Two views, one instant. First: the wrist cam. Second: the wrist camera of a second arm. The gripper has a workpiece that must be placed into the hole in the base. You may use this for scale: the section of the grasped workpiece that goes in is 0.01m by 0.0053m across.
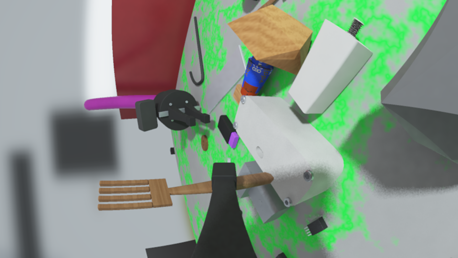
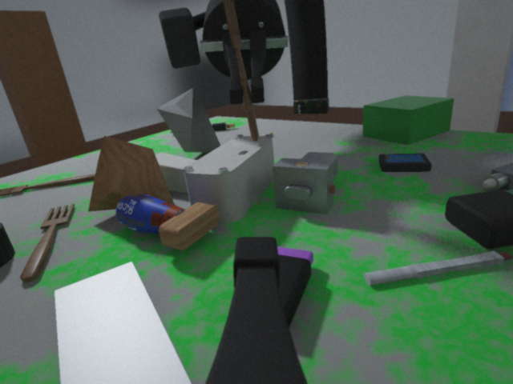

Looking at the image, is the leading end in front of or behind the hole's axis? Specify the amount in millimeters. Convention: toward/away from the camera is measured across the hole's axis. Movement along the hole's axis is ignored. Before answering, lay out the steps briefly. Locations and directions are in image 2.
Image 2: leading end at (255, 140), hole at (243, 152)
Image 1: leading end at (271, 177), hole at (259, 152)
Let g be the gap along the axis, d the offset away from image 2's camera, and s the offset to the right in image 2
s ≈ 11.5 mm
In image 2 it looks 8.8 mm out along the axis: 0.96 g + 0.28 d - 0.01 s = 8.8
In image 1 it looks -5.8 mm out along the axis: 0.82 g - 0.52 d + 0.23 s = -5.8
Solving: g = 3.1 mm, d = 21.2 mm
Answer: 21.2 mm behind

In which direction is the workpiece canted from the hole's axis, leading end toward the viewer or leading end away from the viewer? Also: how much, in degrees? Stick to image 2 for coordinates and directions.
3 degrees toward

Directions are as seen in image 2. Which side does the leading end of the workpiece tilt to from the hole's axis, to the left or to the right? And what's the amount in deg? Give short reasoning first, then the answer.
Leading end at (255, 140)
50 mm back along its center line: (243, 79)
If it were straight, that would be at (249, 78)
The difference has a component of 5.8 px to the left
At about 1.28 px/mm, that's 5.8 / 1.28 = 4.5 mm
Its tail end leans asin(4.5 / 50) = 5° that way, so its leading end points to the right
Answer: 5 degrees right
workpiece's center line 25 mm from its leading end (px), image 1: (242, 182)
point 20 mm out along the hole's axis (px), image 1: (237, 155)
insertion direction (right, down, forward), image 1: [0.91, -0.07, 0.42]
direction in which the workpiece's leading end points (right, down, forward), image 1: [0.88, 0.01, 0.48]
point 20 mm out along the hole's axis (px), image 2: (240, 127)
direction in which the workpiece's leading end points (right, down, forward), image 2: [0.19, 0.92, 0.35]
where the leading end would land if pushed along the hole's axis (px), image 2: (256, 144)
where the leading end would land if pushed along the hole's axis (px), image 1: (274, 176)

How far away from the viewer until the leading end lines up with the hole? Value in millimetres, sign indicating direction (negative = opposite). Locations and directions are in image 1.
13.0

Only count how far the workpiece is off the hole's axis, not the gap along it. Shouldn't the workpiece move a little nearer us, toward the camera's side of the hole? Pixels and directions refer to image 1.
No

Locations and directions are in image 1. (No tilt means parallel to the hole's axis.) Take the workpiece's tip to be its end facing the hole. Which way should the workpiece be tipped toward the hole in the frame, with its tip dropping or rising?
rising

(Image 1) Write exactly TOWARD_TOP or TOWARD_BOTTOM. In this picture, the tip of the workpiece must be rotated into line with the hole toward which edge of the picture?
TOWARD_TOP
